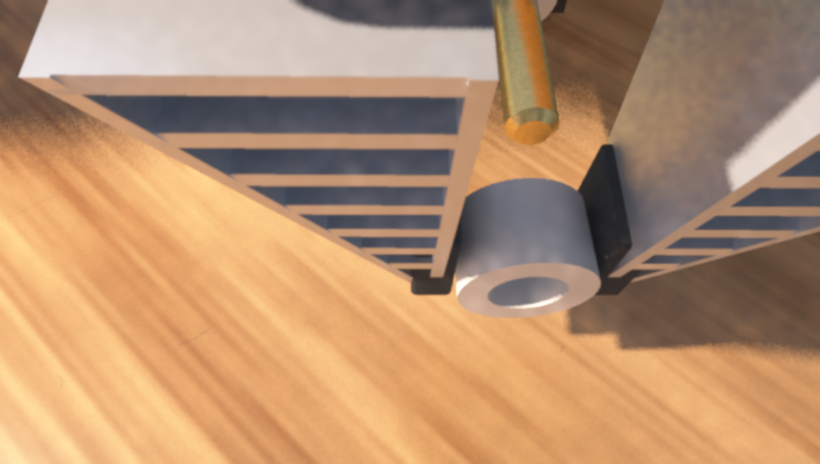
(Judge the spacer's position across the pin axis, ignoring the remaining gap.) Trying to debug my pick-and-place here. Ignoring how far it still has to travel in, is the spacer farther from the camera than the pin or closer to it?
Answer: Closer
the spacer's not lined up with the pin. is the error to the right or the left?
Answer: to the left
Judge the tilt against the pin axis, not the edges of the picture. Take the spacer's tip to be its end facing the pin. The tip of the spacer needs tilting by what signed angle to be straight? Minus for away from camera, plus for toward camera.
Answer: -3.2°
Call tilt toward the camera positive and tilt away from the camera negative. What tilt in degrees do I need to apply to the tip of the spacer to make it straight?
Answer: -3.2°
